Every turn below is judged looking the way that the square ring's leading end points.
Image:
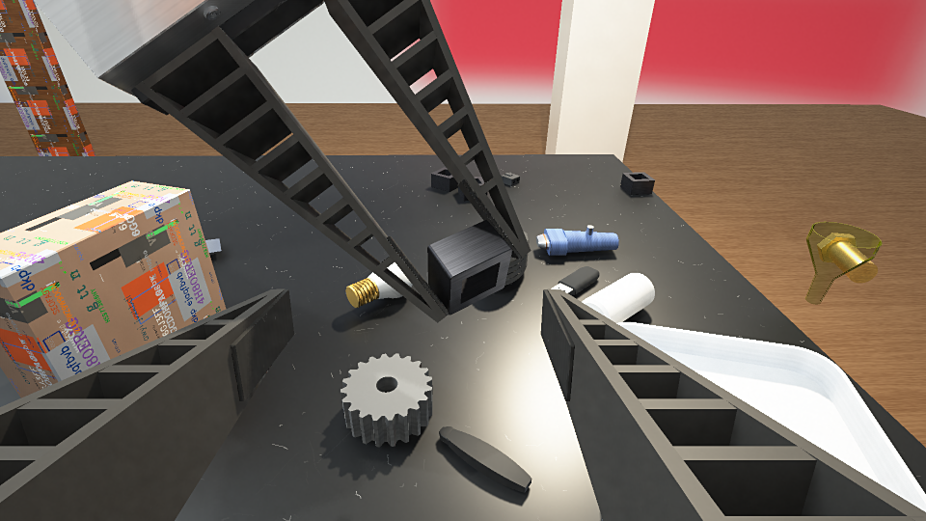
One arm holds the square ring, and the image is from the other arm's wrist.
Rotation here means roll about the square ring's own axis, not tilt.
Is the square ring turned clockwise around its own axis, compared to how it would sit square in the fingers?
no

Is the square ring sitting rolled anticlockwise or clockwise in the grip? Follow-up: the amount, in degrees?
anticlockwise, 20.8 deg
